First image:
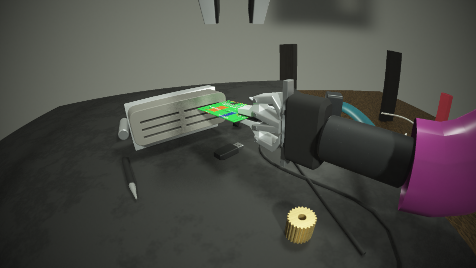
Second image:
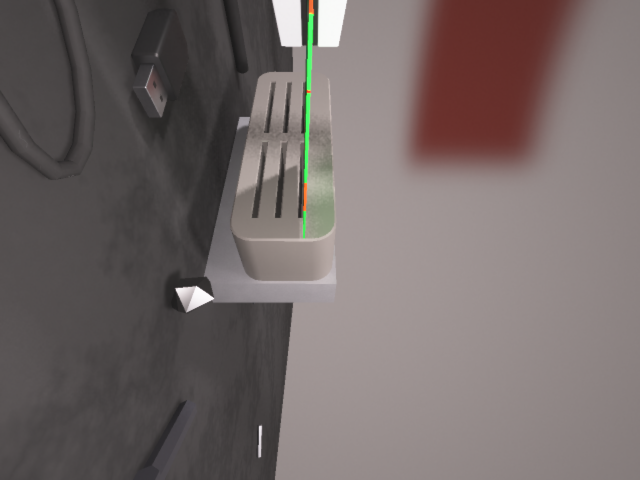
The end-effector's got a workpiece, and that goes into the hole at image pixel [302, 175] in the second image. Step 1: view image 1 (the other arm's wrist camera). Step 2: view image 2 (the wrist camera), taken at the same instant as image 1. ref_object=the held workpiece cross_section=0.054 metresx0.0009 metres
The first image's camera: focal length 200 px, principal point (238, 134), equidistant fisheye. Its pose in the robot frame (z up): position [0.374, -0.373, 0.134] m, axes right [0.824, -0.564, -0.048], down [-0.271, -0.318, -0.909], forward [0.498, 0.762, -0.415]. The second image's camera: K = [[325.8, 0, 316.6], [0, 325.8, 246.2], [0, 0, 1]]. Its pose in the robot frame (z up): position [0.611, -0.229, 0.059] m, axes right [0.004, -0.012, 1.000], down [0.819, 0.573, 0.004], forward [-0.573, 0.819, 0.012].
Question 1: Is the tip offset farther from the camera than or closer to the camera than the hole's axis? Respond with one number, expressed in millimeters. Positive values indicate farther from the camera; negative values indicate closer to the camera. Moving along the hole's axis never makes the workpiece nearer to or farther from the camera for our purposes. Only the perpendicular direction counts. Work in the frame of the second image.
-16.4
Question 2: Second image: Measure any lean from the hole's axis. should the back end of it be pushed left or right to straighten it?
left
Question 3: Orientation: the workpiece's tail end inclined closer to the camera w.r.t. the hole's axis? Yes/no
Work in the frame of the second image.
yes
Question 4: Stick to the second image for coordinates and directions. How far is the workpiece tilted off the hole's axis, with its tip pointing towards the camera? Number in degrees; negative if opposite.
-4
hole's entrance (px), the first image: (202, 107)
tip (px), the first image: (213, 104)
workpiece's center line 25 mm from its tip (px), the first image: (223, 107)
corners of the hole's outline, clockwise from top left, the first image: (184, 110), (218, 102), (218, 104), (184, 112)
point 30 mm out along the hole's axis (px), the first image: (211, 111)
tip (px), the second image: (304, 190)
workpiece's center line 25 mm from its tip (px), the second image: (305, 149)
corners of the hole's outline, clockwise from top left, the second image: (300, 141), (305, 141), (303, 217), (297, 217)
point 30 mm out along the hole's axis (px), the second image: (300, 124)
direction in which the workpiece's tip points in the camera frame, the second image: [-0.05, 0.52, 0.85]
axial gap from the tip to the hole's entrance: 5.7 mm
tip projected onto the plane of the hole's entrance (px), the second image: (304, 198)
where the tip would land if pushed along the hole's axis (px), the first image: (211, 103)
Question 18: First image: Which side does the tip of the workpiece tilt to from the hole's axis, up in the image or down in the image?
down
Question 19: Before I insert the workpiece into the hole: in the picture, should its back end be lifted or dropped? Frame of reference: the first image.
Dropped
